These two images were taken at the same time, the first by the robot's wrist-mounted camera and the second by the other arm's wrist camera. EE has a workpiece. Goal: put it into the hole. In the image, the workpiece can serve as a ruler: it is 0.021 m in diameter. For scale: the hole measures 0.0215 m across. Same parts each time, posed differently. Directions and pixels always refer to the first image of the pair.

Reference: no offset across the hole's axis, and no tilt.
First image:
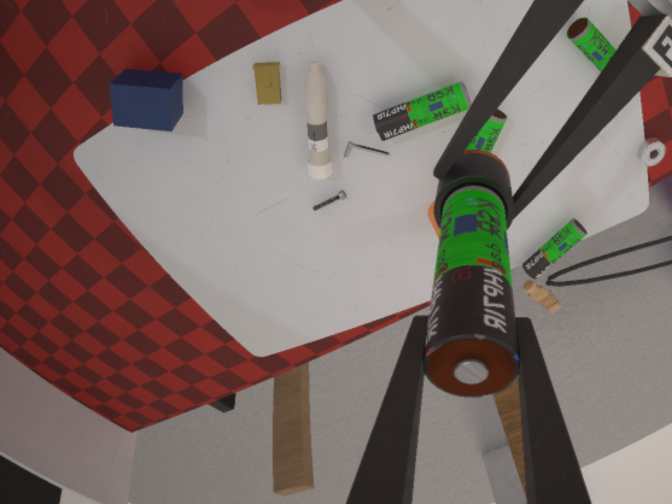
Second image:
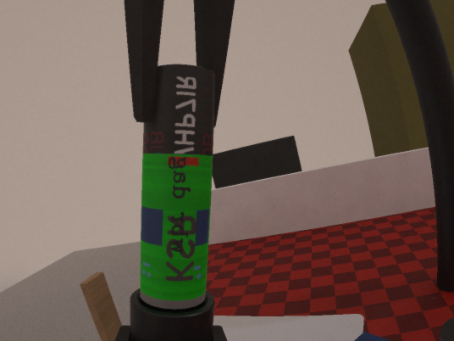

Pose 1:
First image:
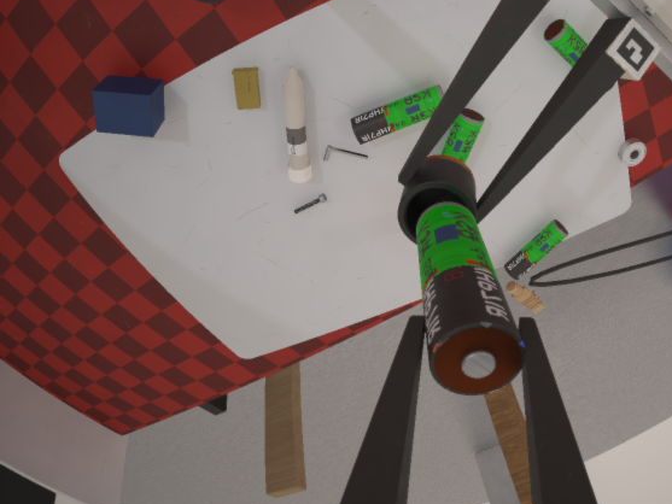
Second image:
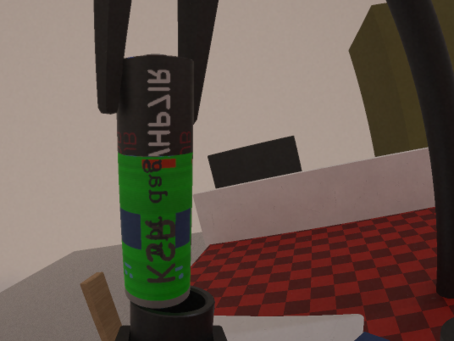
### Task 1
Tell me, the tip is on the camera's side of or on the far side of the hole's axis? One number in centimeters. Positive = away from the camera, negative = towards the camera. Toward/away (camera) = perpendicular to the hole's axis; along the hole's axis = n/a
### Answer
0.33
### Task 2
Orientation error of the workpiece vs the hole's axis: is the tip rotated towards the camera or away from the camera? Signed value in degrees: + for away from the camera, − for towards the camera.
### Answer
8
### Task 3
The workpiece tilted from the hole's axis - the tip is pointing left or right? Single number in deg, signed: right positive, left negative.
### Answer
-7
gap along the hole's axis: 0.18 cm
